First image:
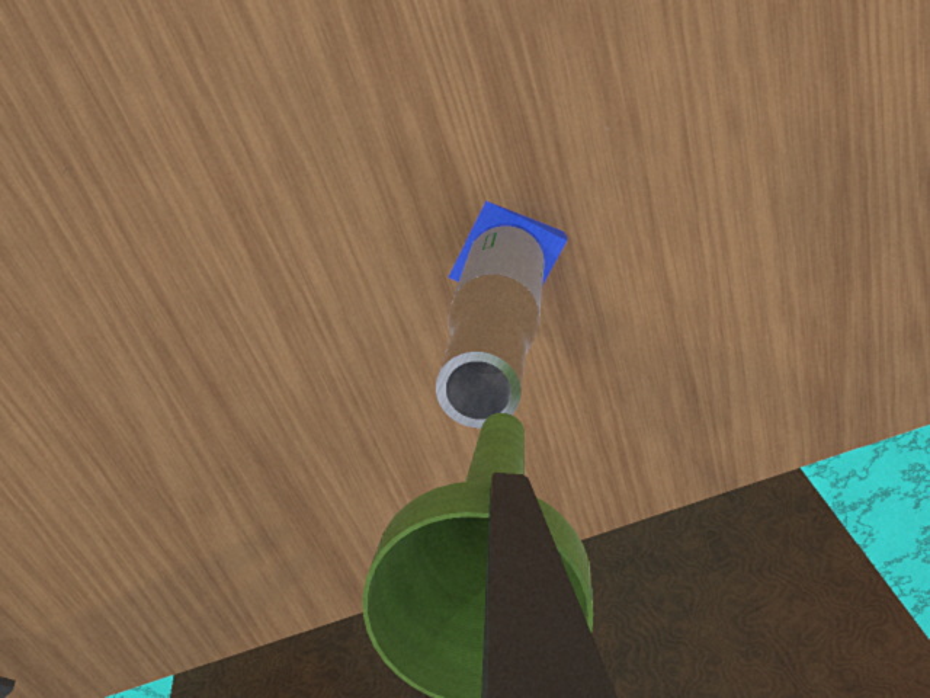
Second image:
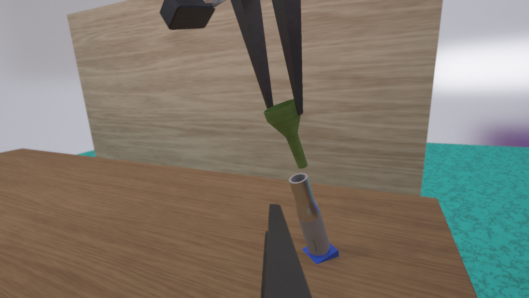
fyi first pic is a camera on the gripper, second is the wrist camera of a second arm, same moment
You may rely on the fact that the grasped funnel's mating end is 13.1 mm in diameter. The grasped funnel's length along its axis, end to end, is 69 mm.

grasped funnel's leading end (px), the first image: [502, 433]
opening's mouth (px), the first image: [478, 390]
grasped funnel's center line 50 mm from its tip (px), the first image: [485, 548]
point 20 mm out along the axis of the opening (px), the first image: [469, 431]
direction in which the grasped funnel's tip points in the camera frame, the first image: [0.10, -0.33, 0.94]
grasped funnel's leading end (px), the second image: [303, 166]
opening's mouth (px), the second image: [298, 178]
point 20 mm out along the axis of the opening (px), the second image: [293, 161]
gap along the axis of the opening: 11.0 mm
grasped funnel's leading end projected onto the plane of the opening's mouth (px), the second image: [305, 175]
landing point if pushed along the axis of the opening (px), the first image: [506, 410]
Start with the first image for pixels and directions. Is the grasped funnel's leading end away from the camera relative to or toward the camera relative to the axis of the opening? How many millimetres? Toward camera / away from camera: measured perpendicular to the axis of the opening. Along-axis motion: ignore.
away, 4.1 mm
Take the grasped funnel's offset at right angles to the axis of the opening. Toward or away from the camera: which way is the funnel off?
Away from the camera
